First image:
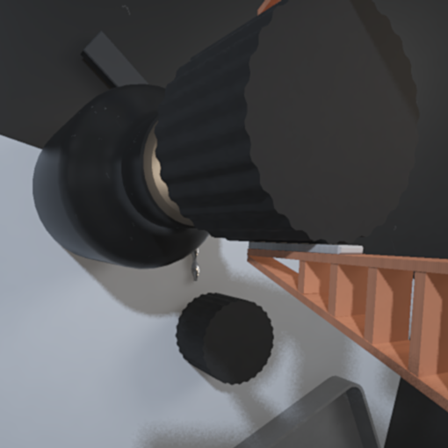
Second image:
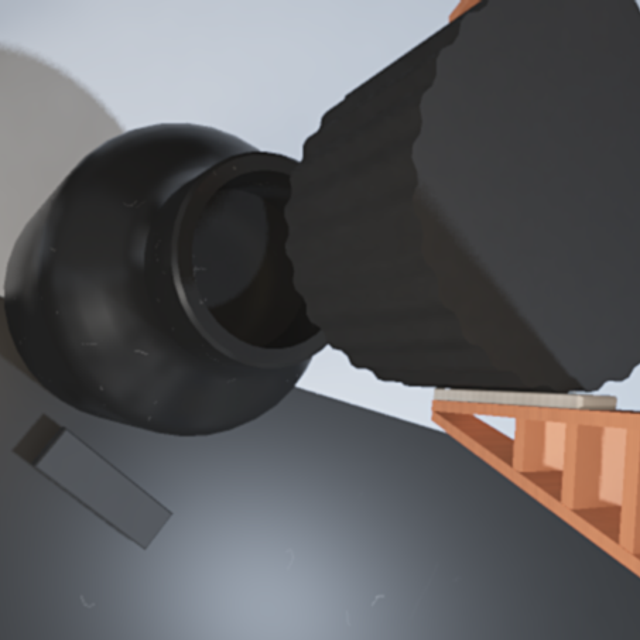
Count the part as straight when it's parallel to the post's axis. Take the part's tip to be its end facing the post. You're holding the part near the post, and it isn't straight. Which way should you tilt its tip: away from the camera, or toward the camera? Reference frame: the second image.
toward
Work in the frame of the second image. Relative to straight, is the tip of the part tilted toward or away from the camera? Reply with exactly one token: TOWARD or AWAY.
AWAY
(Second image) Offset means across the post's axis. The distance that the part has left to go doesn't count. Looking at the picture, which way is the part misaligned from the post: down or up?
Down
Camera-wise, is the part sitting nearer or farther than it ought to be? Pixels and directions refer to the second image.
farther
